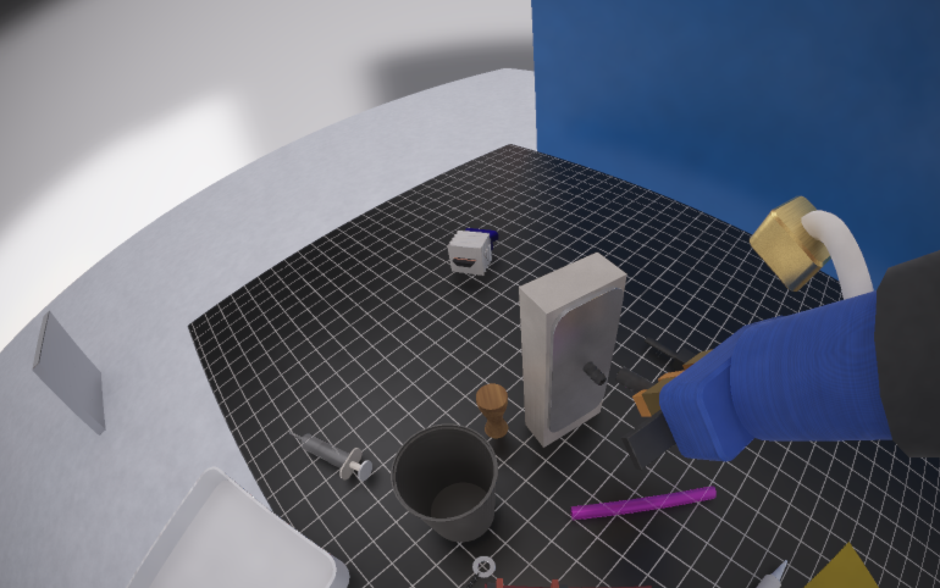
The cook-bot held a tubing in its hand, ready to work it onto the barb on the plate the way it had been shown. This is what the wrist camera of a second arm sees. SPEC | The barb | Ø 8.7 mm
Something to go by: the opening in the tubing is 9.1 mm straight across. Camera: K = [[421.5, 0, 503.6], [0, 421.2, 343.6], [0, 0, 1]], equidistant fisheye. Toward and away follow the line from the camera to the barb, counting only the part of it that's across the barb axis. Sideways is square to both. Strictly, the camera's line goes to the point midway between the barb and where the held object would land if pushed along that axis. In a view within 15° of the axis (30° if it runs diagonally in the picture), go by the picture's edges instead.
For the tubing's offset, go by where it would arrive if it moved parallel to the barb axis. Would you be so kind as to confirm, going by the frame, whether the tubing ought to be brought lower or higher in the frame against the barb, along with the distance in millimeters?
Lower, 11.6 mm
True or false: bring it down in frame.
True
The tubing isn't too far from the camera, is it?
Yes, it is.
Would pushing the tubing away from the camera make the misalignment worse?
Yes
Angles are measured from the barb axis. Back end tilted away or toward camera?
away
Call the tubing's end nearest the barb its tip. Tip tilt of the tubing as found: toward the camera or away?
As found, the tip is tilted 8° toward the camera.
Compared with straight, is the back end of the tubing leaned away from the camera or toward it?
Away from the camera
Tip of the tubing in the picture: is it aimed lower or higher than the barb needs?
lower
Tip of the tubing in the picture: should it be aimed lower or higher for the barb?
higher
